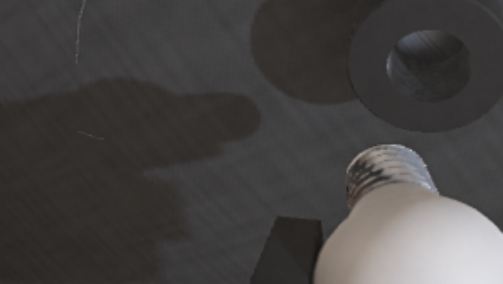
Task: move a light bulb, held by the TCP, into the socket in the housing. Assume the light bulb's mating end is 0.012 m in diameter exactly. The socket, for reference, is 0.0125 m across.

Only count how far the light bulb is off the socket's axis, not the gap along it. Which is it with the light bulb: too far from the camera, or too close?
Too far from the camera, 13 mm.

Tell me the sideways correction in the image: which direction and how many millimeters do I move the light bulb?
Right, 6 mm

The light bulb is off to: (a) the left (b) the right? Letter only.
a

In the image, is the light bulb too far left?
Yes

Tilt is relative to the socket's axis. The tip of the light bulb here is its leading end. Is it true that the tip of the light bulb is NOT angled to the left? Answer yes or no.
no

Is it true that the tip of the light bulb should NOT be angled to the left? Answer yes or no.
yes

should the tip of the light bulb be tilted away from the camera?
no

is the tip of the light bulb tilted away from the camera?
yes

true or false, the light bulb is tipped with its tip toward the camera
false
